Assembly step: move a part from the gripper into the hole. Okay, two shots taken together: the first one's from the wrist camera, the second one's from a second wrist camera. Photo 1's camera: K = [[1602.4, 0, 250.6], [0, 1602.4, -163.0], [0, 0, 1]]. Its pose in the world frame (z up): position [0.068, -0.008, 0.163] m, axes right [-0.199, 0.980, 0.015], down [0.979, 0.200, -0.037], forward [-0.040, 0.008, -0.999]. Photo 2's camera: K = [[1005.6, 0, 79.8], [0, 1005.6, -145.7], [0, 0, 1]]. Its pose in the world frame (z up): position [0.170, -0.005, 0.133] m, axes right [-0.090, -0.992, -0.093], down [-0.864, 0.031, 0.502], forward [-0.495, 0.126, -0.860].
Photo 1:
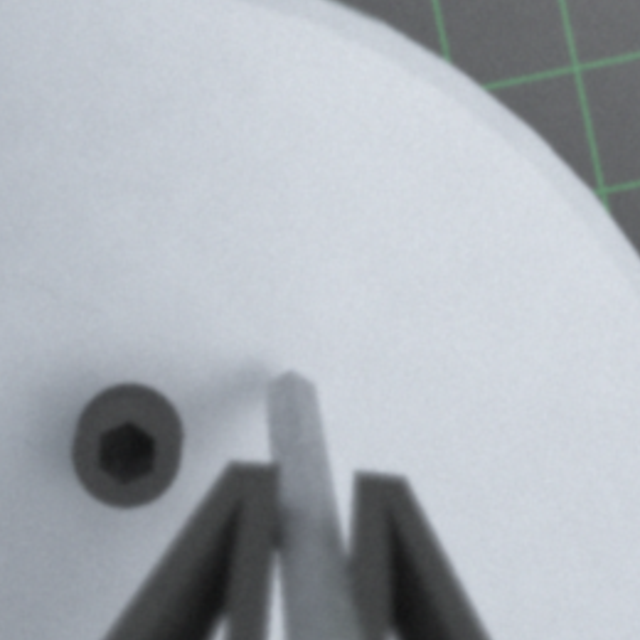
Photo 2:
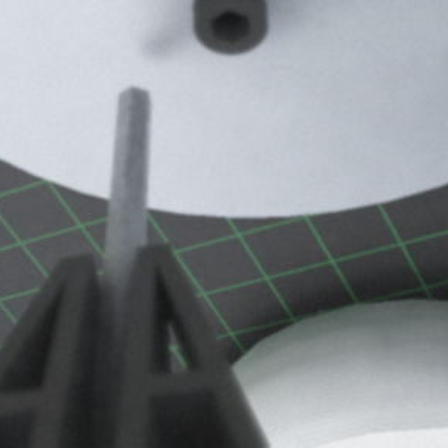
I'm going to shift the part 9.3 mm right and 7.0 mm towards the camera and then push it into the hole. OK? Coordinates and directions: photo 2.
Yes. It's already straight, so go ahead.
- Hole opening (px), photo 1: (126, 453)
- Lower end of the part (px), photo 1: (290, 395)
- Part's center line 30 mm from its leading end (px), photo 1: (317, 600)
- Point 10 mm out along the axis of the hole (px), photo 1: (116, 511)
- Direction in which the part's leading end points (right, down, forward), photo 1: [-0.02, 0.04, 1.00]
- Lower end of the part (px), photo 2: (135, 97)
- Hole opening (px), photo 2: (230, 26)
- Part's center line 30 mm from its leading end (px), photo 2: (116, 386)
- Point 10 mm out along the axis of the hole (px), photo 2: (234, 99)
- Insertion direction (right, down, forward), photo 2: [0.09, -0.50, 0.86]
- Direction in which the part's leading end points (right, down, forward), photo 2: [0.09, -0.50, 0.86]
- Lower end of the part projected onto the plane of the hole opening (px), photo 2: (136, 78)
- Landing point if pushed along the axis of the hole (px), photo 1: (289, 382)
